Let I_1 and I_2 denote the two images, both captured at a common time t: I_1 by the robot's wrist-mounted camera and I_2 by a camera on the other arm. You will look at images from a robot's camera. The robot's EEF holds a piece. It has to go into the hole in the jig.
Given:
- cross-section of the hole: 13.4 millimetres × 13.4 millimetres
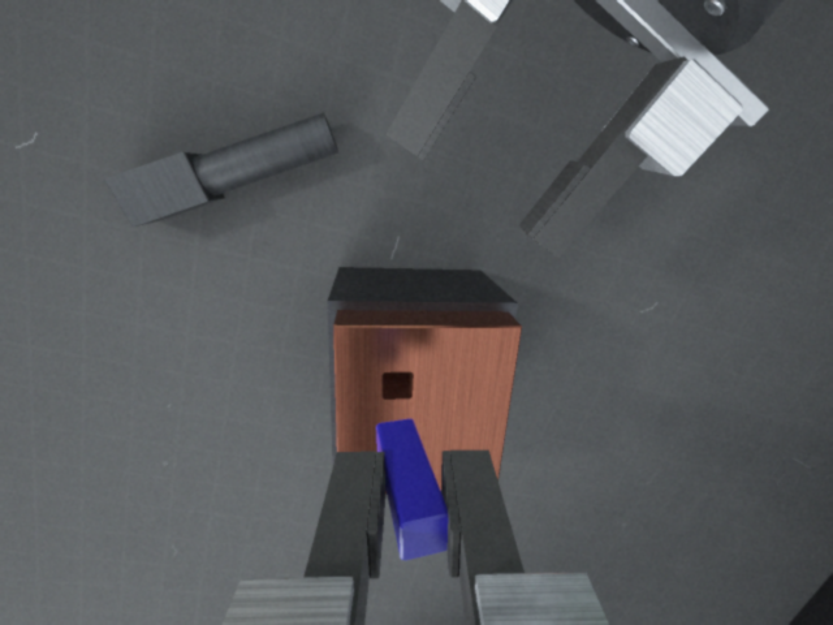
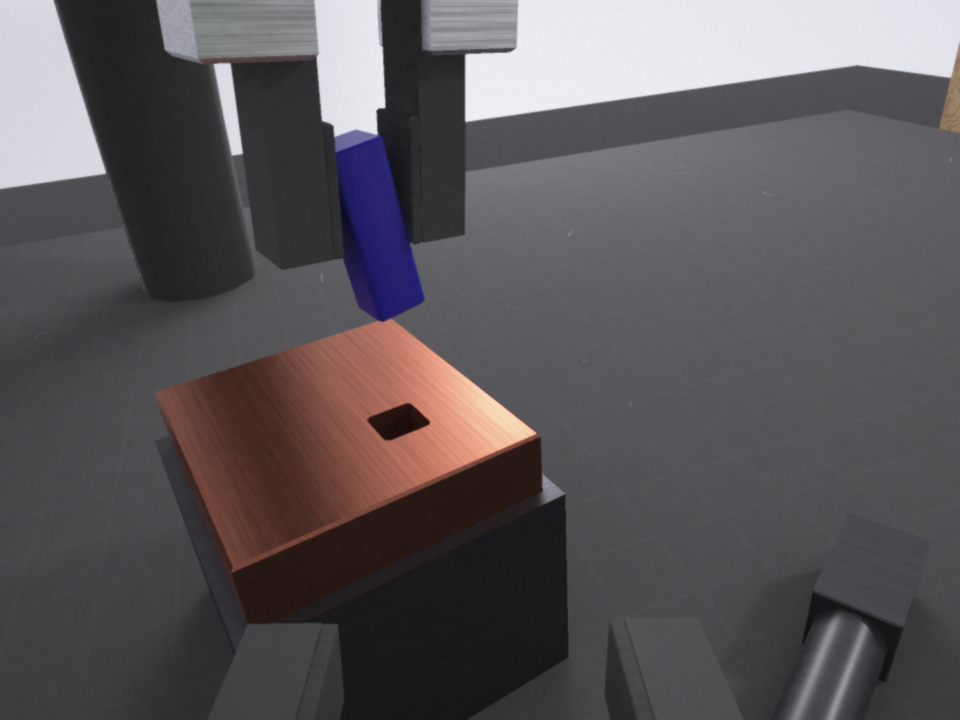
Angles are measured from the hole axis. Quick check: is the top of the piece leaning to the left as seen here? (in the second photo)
Yes.
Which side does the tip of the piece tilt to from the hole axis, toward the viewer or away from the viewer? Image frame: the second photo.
away
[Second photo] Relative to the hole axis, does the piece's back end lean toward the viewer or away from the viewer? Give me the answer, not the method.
toward
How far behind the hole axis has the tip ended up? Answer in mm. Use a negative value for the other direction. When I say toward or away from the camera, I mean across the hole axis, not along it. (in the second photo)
0.8
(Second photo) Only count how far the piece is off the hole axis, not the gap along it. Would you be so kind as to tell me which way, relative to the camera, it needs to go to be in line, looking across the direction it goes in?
Toward the camera
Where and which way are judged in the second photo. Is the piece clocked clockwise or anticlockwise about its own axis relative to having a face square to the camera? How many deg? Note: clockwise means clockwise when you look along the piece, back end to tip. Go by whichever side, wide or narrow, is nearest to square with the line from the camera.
anticlockwise, 22°
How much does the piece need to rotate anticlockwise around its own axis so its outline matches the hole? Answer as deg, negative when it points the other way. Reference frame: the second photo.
-3
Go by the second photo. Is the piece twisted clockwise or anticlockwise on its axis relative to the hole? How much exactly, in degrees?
anticlockwise, 3°
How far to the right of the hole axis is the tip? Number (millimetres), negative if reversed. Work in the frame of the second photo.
2.8
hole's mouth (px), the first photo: [397, 385]
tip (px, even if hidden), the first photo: [395, 435]
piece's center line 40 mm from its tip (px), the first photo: [425, 537]
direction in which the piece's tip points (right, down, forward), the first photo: [-0.24, -0.35, 0.91]
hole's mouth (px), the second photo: [398, 421]
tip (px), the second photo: [391, 304]
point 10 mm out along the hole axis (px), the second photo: [393, 389]
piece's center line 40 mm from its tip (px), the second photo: [344, 142]
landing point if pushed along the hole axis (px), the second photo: [408, 417]
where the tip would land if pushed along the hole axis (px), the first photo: [390, 385]
